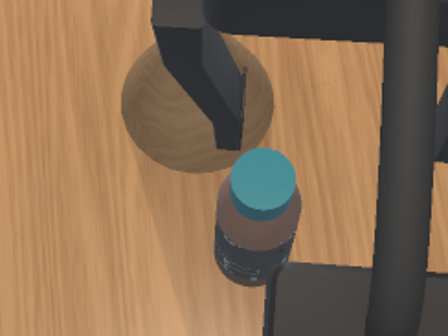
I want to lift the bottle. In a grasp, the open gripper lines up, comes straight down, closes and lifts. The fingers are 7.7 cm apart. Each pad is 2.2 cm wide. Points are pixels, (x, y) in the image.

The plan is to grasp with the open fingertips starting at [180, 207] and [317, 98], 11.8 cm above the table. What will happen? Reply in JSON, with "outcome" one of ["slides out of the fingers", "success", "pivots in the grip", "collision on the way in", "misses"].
{"outcome": "misses"}
